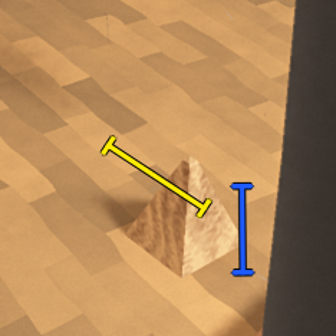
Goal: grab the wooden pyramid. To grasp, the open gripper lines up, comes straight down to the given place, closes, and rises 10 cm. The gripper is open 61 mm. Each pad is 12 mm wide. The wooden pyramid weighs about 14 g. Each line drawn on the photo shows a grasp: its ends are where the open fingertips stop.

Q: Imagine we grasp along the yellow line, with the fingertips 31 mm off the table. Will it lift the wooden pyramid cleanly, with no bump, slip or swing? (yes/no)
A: yes
